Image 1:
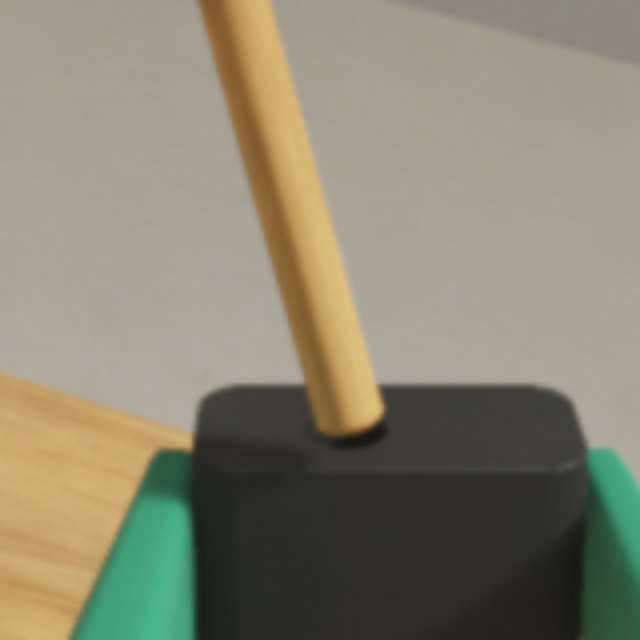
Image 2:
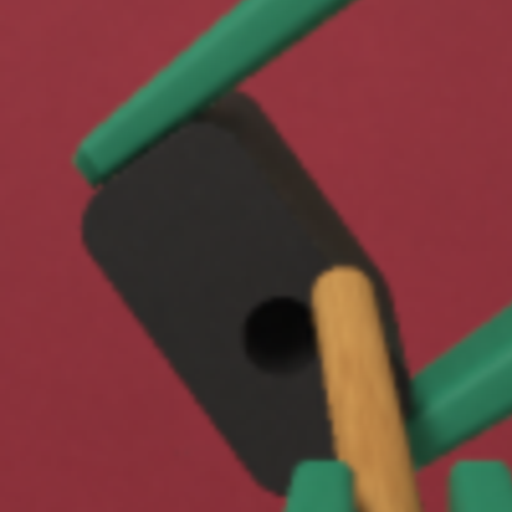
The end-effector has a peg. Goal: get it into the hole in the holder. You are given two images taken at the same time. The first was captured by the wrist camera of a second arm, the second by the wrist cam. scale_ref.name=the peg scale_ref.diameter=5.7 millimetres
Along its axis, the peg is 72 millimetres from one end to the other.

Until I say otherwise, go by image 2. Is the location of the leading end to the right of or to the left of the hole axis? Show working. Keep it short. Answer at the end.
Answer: Leading end at x=342, y=293, hole at x=282, y=336
Gap along the axis ≈ 4.1 mm
Pushed straight in, it lands at x=342, y=287
Its miss has a component of 59.9 px to the right
Scale that way ≈ 10.57 px/mm
Offset = 59.9 / 10.57 = 5.7 mm
=> right
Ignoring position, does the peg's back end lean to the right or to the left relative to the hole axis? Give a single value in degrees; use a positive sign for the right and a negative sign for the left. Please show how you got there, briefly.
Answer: Leading end at x=342, y=293
30 mm back along its center line: x=372, y=449
If it were straight, that would be at x=346, y=349
The difference has a component of 26.0 px to the right
At about 12.55 px/mm, that's 26.0 / 12.55 = 2.1 mm
Its back end leans asin(2.1 / 30) = 4° that way, so its leading end points to the left
=> 4
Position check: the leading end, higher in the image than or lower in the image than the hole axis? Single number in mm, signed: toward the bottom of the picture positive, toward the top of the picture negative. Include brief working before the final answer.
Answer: Leading end at x=342, y=293, hole at x=282, y=336
Gap along the axis ≈ 4.1 mm
Pushed straight in, it lands at x=342, y=287
Its miss has a component of 48.9 px toward the top of the picture
Scale that way ≈ 10.58 px/mm
Offset = 48.9 / 10.58 = 4.6 mm
=> -4.6
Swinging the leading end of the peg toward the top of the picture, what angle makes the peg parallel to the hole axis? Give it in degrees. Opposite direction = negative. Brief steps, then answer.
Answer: Leading end at x=342, y=293
30 mm back along its center line: x=372, y=449
If it were straight, that would be at x=346, y=349
The difference has a component of 103.1 px toward the bottom of the picture
At about 12.57 px/mm, that's 103.1 / 12.57 = 8.2 mm
Its back end leans asin(8.2 / 30) = 16° that way, so its leading end points toward the top of the picture
=> -16
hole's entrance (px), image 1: x=345, y=430
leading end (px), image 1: x=351, y=424
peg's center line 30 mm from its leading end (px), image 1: x=258, y=89
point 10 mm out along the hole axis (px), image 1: x=345, y=326
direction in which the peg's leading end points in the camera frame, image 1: [0.26, 0.96, 0.14]
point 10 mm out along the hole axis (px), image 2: x=280, y=355
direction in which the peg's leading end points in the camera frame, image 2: [-0.09, -0.27, 0.96]
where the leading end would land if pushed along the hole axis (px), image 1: x=351, y=467
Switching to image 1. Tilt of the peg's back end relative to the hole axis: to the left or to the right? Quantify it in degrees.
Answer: left, 15°
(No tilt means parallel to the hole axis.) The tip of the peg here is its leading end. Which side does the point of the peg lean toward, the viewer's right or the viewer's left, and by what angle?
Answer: The viewer's right, 15°
